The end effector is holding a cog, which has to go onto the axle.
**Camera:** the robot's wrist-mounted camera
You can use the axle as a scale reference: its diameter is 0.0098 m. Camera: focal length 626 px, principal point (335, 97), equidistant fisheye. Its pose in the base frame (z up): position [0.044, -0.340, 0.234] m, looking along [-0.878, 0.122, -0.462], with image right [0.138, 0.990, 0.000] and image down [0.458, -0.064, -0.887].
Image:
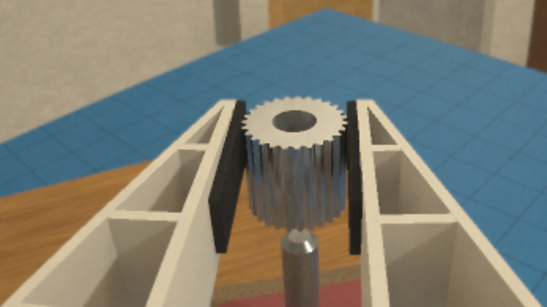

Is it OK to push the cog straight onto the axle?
Yes. It's lined up and straight, so guide it straight on.
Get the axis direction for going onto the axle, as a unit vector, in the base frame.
[0.00, 0.00, -1.00]
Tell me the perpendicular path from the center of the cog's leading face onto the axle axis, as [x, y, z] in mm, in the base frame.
[0.0, 0.0, 0.0]
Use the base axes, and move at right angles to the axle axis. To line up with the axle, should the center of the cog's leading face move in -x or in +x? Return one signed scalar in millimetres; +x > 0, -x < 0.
0.0
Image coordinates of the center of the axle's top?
(299, 235)
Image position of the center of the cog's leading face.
(297, 200)
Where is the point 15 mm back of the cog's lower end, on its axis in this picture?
(295, 149)
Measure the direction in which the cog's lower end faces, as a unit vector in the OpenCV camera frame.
[0.00, 0.89, 0.46]
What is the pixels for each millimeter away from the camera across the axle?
2.5
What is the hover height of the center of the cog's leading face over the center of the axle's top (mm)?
11.3 mm
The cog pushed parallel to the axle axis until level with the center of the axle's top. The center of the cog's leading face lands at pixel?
(299, 235)
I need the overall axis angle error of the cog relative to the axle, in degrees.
0°
